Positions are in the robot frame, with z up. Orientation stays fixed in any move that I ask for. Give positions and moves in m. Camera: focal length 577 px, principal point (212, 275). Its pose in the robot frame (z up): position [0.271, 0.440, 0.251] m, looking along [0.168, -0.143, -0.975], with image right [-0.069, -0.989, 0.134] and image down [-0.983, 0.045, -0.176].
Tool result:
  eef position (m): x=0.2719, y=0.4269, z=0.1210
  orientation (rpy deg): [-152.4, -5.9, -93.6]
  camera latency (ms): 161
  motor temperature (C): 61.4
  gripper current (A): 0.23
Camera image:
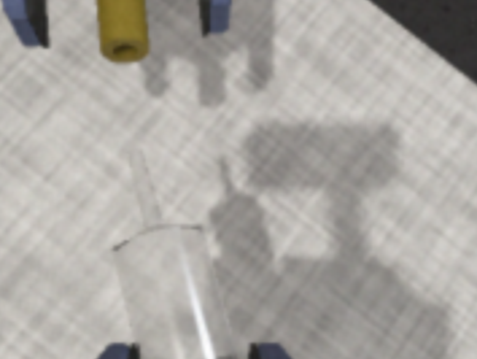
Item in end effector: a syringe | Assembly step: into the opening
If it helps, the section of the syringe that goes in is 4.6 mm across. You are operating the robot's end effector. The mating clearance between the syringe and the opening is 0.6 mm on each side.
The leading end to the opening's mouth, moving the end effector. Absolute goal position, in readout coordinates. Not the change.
x=0.2975, y=0.4280, z=0.1200
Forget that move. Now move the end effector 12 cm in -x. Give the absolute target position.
x=0.1519, y=0.4269, z=0.1210
